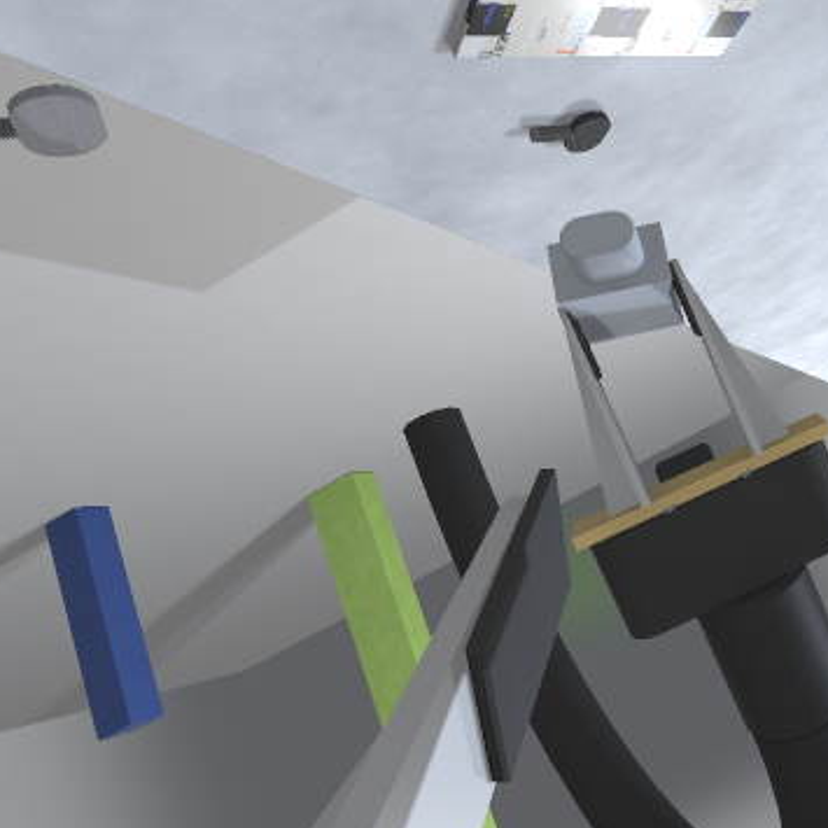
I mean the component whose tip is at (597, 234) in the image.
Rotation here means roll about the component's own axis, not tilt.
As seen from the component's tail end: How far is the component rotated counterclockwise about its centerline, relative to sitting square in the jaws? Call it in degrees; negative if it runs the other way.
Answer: 11.6
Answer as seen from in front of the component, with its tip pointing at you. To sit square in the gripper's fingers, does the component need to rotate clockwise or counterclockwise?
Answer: Counterclockwise
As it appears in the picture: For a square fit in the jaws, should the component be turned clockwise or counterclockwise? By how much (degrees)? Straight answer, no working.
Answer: Counterclockwise, 11.6°
